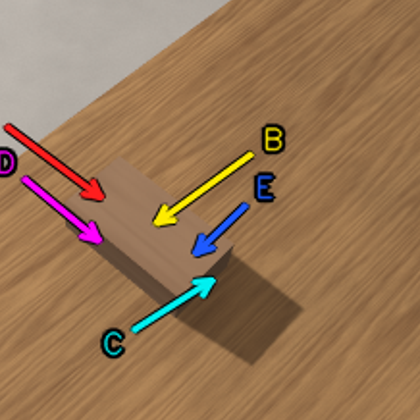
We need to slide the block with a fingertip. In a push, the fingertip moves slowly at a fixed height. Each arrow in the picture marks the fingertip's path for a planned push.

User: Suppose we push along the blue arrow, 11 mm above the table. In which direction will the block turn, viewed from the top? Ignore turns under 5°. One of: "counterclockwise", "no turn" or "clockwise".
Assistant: clockwise
